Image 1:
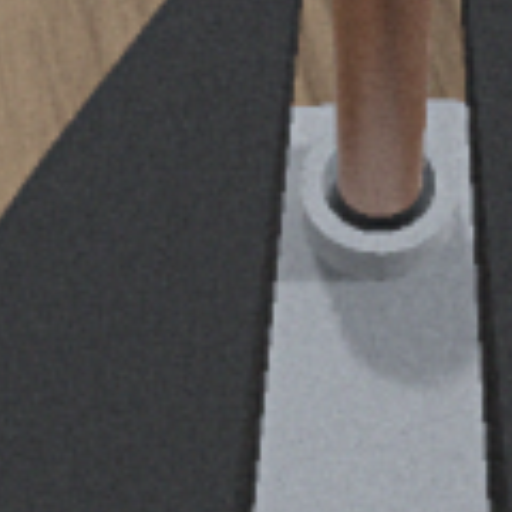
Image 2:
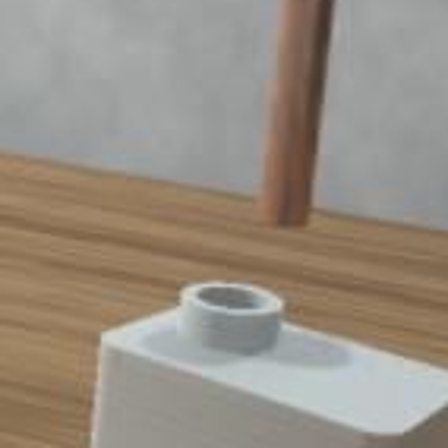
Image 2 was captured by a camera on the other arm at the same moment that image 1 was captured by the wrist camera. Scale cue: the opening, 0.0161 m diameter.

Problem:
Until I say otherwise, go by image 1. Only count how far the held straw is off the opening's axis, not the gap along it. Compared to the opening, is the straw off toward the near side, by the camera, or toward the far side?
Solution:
Toward the near side, 10 mm.

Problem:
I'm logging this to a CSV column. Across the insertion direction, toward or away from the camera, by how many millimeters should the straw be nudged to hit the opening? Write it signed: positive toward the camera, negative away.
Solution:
-10
